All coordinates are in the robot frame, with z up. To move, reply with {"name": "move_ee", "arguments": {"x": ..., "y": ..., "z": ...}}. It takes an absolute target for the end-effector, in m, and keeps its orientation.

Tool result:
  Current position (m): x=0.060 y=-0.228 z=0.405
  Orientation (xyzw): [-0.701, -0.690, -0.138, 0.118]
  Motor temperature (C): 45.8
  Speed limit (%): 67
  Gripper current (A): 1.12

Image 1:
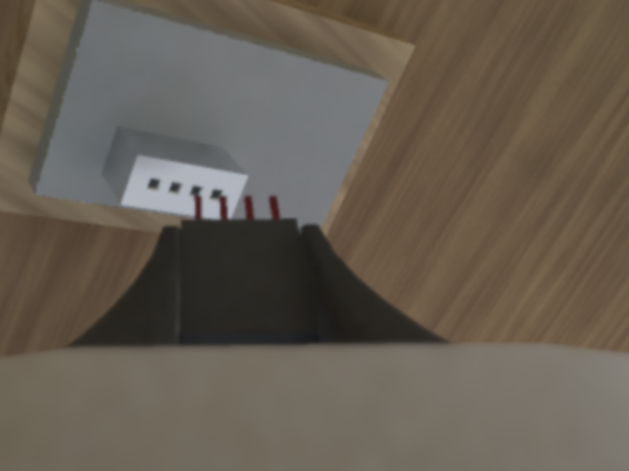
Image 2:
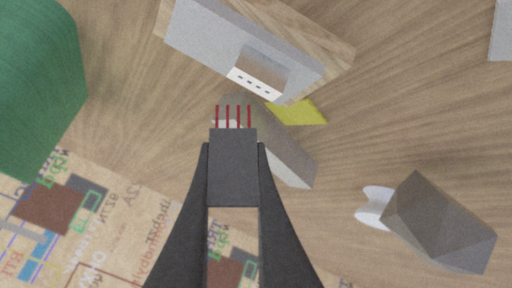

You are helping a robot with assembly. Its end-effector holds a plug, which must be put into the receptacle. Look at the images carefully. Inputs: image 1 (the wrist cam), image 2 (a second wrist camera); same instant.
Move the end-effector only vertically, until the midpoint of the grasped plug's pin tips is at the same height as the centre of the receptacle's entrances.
{"name": "move_ee", "arguments": {"x": 0.060, "y": -0.228, "z": 0.396}}
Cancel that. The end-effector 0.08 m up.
{"name": "move_ee", "arguments": {"x": 0.060, "y": -0.228, "z": 0.485}}
